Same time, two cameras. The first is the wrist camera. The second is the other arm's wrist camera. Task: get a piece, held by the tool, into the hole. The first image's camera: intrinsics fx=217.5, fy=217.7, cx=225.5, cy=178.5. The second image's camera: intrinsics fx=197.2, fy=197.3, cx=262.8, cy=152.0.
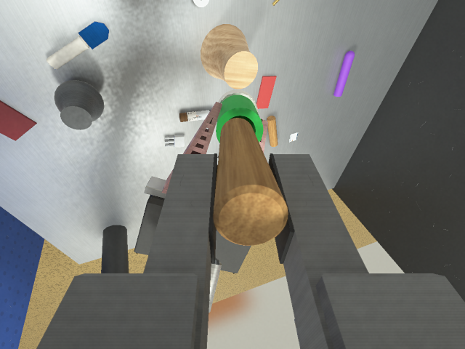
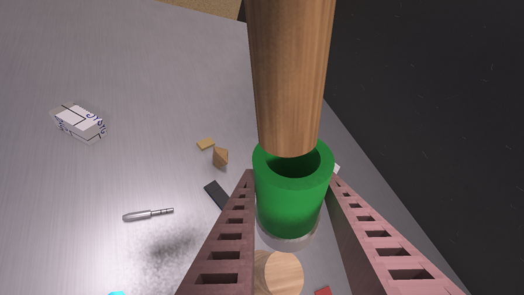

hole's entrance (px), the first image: (239, 131)
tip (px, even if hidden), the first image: (236, 134)
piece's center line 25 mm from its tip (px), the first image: (239, 147)
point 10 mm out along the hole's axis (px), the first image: (240, 137)
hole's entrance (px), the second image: (292, 156)
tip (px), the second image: (287, 141)
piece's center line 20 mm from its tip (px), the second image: (288, 82)
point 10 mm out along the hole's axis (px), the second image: (294, 134)
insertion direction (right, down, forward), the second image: [0.03, 0.71, 0.70]
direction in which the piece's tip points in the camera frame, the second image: [0.07, 0.77, 0.64]
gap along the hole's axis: 6.9 mm
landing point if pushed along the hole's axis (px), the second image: (286, 156)
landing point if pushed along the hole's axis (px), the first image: (236, 130)
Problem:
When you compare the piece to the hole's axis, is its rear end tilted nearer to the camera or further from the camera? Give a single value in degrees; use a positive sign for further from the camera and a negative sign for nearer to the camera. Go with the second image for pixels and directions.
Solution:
4
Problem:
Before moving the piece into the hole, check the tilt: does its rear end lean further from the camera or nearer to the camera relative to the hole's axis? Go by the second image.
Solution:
further
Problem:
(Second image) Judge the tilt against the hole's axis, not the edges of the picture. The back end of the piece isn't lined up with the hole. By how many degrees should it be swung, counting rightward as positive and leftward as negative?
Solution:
+3°
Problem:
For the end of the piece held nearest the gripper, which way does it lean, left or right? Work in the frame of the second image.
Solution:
left
